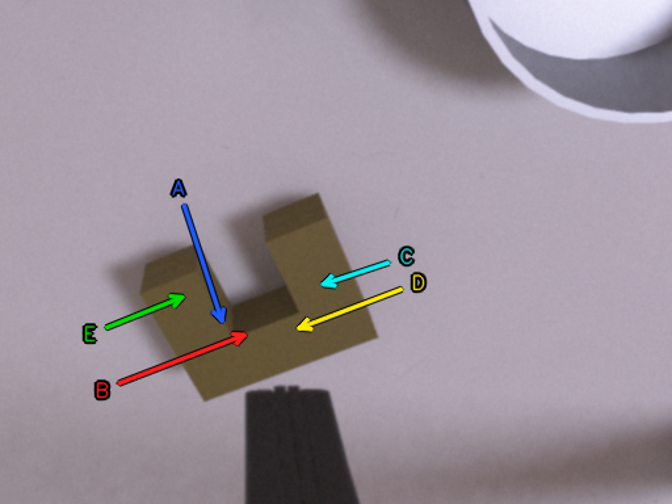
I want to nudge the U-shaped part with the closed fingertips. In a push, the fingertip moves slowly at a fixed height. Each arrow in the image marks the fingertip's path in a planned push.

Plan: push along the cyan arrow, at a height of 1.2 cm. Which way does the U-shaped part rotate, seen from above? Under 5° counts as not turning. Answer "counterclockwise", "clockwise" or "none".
none
